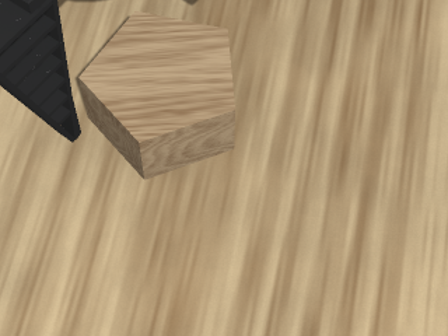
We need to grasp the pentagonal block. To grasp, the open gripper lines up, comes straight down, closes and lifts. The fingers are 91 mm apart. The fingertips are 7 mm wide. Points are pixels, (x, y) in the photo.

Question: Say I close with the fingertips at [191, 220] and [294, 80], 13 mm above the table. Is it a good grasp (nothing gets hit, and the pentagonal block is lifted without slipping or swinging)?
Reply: No
